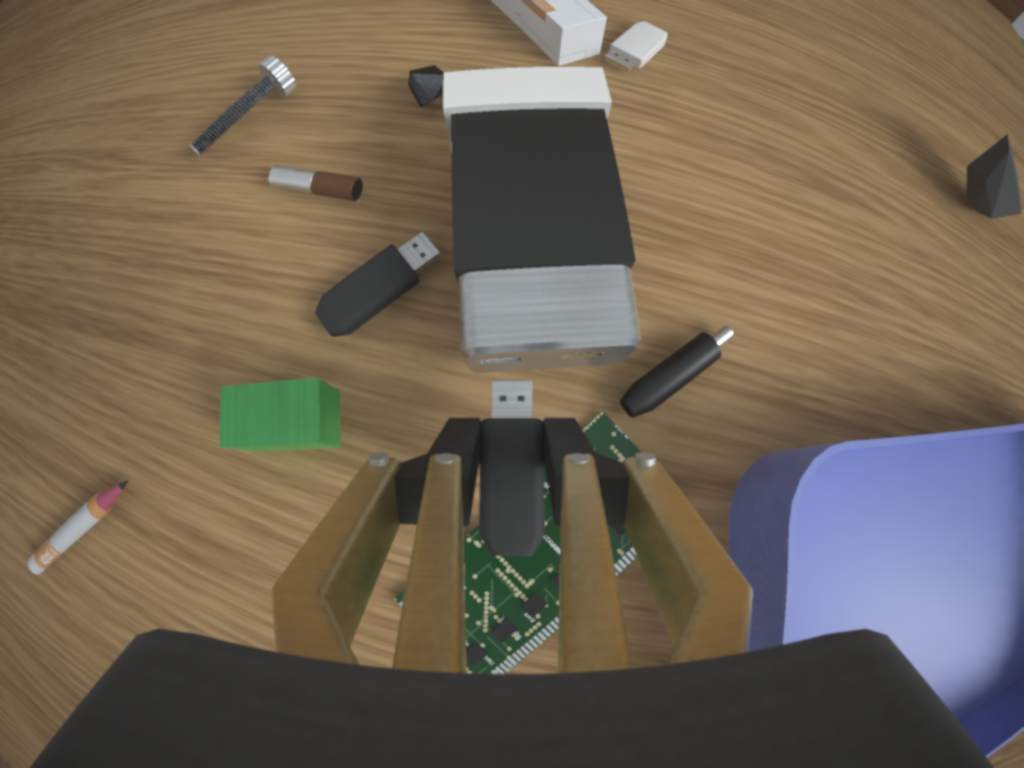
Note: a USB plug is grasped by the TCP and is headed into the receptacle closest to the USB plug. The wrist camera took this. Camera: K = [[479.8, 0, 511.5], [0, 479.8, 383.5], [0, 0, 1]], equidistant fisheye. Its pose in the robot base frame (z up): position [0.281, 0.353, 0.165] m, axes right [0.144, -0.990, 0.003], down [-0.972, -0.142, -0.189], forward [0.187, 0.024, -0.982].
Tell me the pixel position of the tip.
(511, 382)

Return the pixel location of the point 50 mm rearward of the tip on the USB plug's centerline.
(511, 551)

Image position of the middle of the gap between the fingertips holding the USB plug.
(511, 436)

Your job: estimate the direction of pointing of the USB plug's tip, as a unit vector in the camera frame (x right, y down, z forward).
[0.00, -0.96, 0.28]

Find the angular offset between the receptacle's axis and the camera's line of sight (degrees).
76°

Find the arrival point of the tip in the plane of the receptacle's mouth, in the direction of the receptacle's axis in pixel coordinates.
(510, 359)

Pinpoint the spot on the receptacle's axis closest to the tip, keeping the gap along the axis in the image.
(502, 383)

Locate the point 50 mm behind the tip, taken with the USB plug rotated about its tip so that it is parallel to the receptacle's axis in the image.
(523, 549)

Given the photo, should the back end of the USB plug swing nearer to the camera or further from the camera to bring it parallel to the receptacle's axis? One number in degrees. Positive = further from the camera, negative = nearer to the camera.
+5

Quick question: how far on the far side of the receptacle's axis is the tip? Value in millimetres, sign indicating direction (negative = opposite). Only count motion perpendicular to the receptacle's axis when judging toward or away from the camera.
-1

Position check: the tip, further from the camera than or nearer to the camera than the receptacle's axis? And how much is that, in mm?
Nearer, 1 mm

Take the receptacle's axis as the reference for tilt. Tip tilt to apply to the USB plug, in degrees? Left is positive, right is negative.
+4°

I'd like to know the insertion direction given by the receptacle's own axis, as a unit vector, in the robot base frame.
[0.98, 0.21, 0.00]

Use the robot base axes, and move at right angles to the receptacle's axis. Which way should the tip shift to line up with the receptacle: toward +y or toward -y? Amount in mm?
+y, 3 mm

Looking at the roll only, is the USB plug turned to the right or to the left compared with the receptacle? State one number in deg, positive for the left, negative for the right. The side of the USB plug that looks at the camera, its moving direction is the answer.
0

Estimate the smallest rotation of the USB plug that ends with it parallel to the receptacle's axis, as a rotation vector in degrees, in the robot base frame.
[1, -5, 4]

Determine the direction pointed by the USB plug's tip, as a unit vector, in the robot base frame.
[0.99, 0.14, -0.09]

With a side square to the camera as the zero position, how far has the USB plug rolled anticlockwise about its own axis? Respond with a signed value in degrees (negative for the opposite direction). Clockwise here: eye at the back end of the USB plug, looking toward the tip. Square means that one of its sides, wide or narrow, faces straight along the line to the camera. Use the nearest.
0

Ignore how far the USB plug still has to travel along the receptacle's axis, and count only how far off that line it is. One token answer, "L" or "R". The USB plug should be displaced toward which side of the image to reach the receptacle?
L
